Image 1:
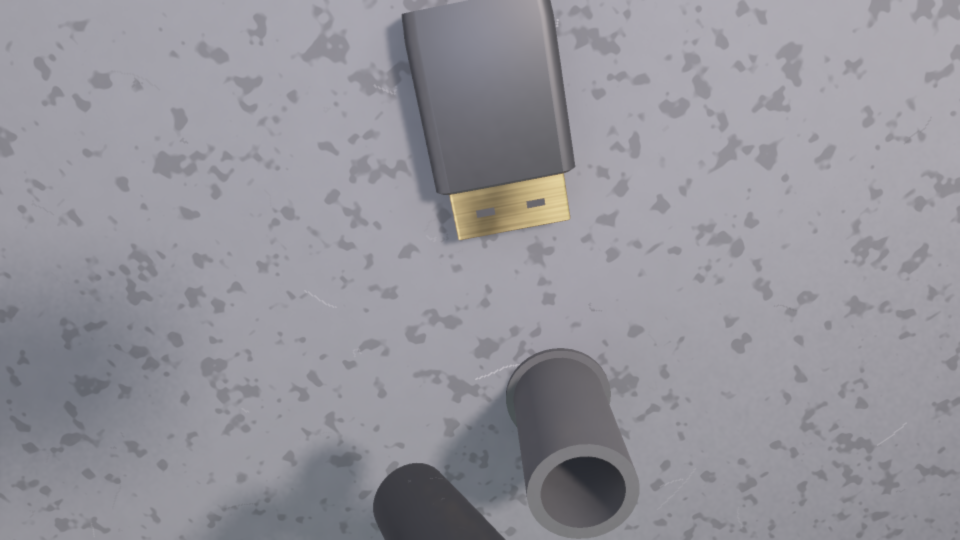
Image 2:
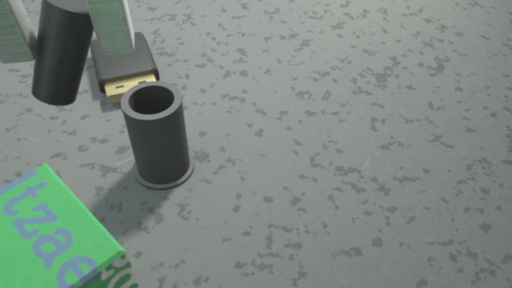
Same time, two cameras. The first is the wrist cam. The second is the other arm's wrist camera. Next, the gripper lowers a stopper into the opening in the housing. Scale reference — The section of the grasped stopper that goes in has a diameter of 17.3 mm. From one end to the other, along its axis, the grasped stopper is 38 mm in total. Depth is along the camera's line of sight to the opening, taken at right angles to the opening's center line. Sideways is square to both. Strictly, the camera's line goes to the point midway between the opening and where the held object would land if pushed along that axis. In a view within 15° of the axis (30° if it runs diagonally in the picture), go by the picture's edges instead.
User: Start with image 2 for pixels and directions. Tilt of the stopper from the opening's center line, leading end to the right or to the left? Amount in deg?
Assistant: left, 24.6 deg
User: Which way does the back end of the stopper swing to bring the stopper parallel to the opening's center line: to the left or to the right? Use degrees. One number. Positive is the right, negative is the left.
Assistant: -24.6
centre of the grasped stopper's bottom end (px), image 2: (54, 94)
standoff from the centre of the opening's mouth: 5.1 mm
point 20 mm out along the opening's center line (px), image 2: (143, 57)
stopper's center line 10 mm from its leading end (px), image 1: (428, 524)
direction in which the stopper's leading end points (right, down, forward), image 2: [-0.37, 0.79, 0.49]
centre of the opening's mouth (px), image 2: (151, 99)
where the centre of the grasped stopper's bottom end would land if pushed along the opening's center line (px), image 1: (412, 484)
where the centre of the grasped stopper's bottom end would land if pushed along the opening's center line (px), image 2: (58, 104)
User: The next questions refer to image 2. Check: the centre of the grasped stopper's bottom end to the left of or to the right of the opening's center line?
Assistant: left
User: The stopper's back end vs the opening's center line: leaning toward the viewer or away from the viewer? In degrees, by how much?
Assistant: away, 4.4 deg
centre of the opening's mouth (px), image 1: (583, 492)
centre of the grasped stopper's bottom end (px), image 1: (411, 500)
